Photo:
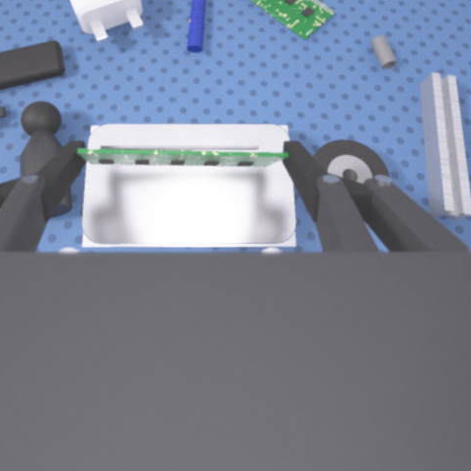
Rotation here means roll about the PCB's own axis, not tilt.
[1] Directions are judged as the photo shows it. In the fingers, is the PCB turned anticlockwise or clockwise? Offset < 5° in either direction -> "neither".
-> neither
